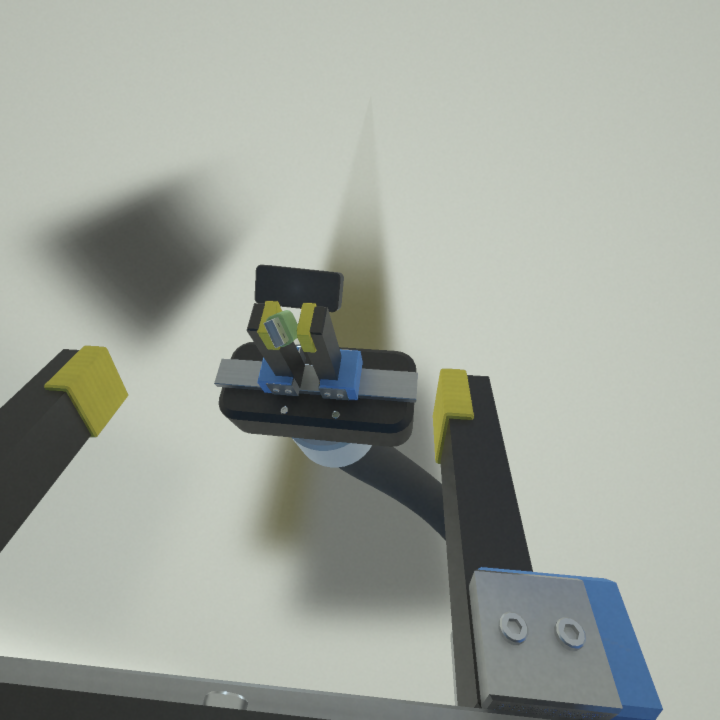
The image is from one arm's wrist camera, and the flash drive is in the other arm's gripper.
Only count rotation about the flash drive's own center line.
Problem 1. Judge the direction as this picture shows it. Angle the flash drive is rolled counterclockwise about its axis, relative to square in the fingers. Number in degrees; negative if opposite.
26
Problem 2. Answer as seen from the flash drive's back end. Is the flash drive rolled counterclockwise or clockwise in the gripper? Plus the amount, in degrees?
clockwise, 26 degrees
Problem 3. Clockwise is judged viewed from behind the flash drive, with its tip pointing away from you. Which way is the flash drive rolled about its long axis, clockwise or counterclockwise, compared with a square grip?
clockwise
